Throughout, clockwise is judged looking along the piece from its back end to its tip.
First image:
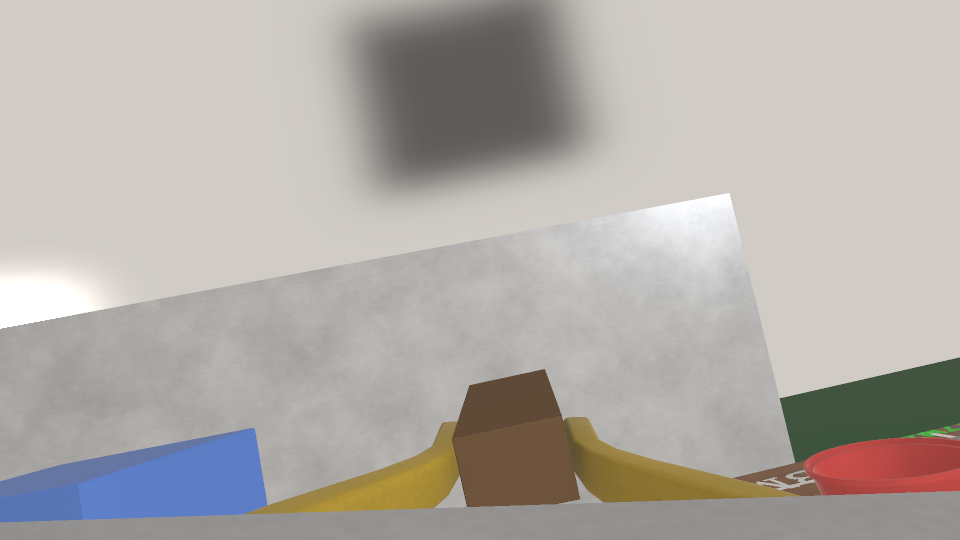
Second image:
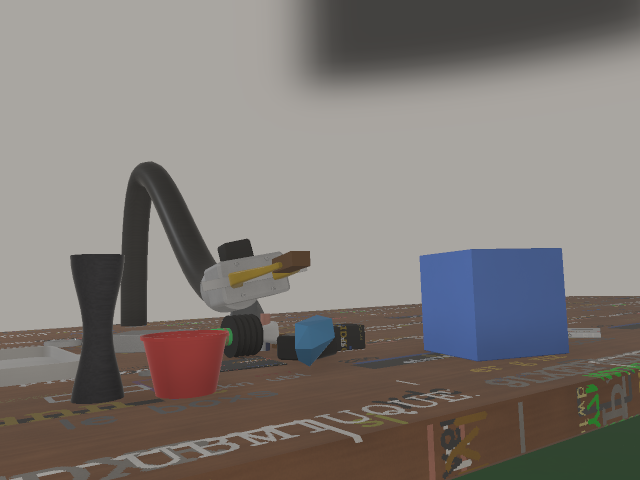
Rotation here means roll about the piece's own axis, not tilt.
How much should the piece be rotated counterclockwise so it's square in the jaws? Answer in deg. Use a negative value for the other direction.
-10

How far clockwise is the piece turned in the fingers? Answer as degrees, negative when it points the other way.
-10
